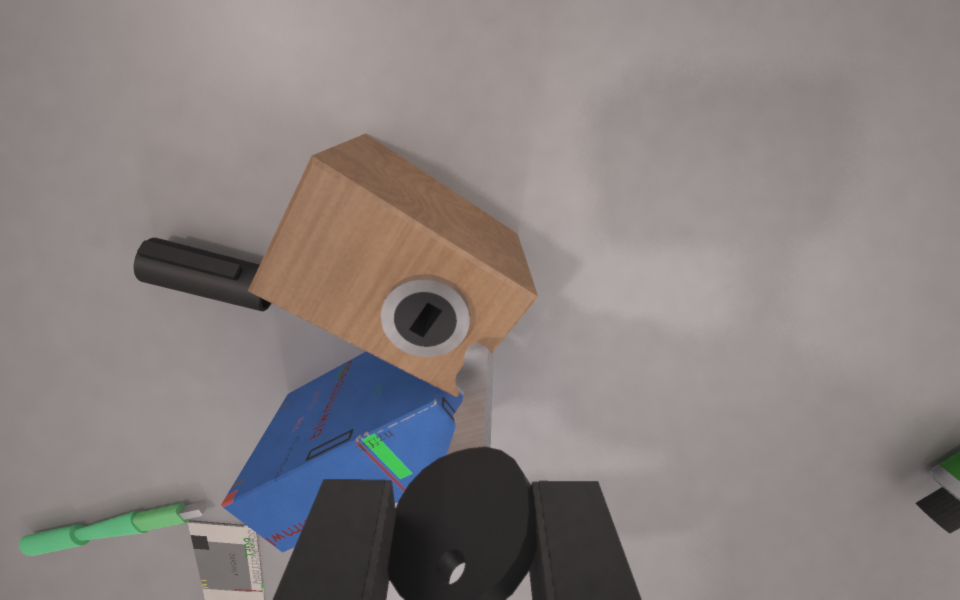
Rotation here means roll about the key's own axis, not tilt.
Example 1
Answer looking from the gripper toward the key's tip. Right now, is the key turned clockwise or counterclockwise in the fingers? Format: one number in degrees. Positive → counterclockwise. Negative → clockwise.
27
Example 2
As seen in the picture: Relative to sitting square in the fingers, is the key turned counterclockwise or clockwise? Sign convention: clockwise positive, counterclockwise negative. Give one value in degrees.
-27
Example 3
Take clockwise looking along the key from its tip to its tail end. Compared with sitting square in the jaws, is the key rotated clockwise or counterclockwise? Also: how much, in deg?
27° clockwise
